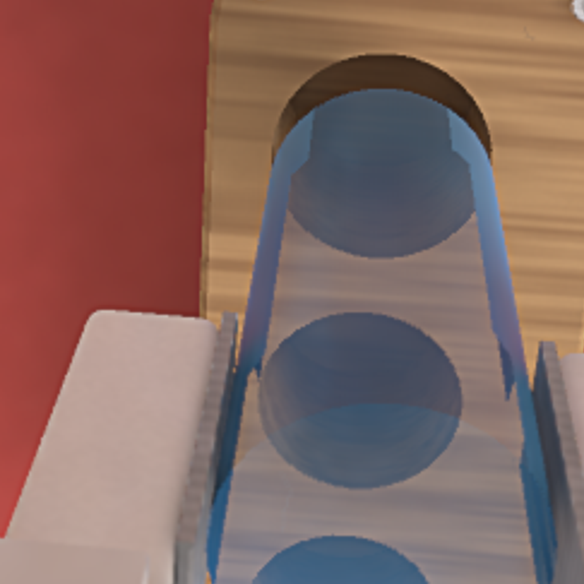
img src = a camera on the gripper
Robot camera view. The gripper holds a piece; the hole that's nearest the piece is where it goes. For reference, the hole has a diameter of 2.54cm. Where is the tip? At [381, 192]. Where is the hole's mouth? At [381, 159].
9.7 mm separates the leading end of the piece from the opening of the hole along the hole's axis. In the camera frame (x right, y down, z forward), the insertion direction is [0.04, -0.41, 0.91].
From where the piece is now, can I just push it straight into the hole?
Yes. It's lined up and straight, so guide it straight in.
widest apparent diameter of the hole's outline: 220 px
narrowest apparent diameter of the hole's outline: 204 px
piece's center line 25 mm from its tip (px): [381, 296]
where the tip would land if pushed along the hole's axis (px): [381, 159]
